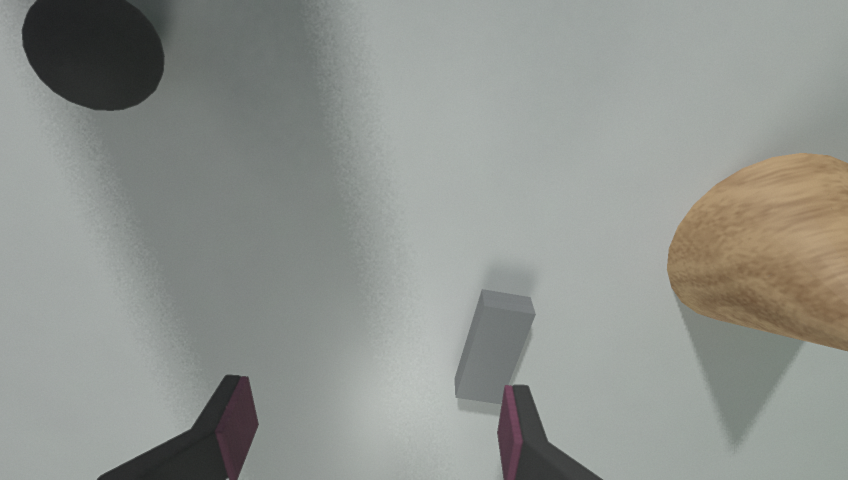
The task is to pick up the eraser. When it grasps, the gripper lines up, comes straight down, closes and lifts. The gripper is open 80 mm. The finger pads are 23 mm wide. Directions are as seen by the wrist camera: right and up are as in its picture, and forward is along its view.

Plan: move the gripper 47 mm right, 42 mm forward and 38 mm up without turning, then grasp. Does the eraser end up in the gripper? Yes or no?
No
